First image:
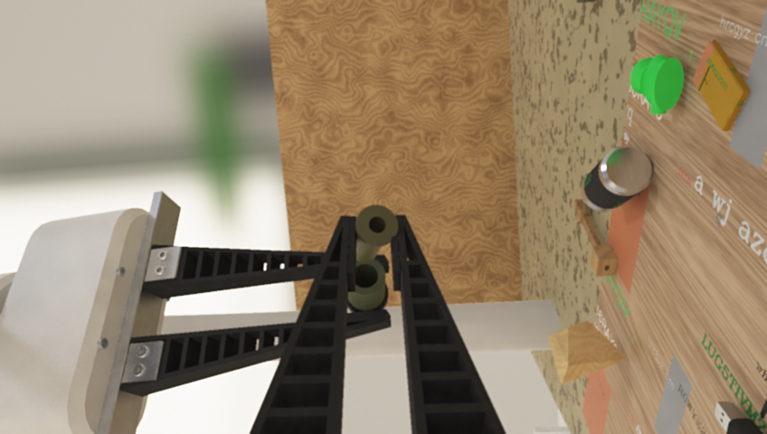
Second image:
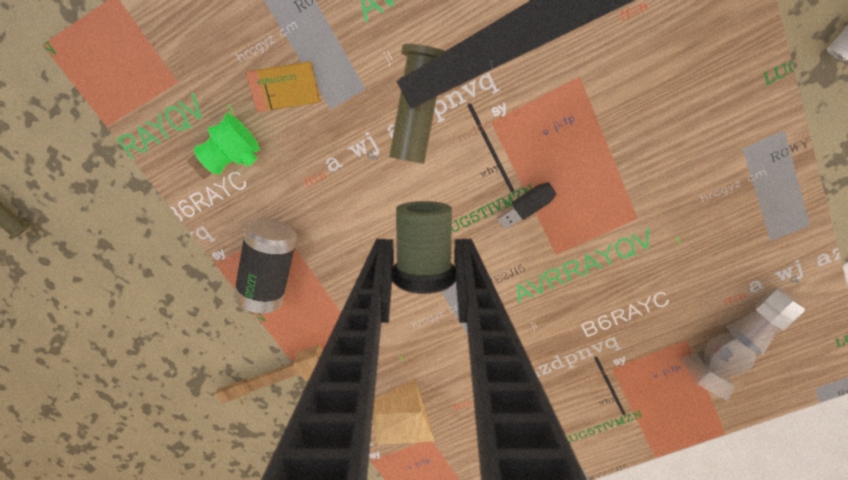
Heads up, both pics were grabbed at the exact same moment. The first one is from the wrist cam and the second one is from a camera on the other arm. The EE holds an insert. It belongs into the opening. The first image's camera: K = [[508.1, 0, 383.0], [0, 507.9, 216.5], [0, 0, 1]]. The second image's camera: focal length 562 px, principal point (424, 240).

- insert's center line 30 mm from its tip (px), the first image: (376, 225)
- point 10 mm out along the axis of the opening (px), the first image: (364, 265)
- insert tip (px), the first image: (363, 249)
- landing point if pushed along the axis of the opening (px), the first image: (364, 264)
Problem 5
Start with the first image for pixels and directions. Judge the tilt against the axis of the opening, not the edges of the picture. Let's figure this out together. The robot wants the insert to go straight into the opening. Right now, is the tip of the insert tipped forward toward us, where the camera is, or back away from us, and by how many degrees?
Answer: Back away from us, 11 degrees.
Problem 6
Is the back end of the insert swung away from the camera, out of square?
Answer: No
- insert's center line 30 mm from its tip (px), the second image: (426, 54)
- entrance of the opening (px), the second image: (423, 207)
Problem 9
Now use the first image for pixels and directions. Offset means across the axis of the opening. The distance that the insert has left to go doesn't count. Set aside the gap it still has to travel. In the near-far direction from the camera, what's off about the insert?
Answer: It's too far from the camera.
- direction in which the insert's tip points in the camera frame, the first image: [-0.18, 0.32, 0.93]
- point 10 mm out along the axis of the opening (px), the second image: (423, 174)
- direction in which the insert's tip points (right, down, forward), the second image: [-0.19, 0.97, 0.15]
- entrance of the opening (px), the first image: (365, 275)
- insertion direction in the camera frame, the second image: [0.00, 0.95, 0.31]
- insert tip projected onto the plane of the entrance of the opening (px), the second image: (407, 207)
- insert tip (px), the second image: (406, 160)
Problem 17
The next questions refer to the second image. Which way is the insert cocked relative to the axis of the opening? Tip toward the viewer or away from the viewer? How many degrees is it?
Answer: toward, 9°
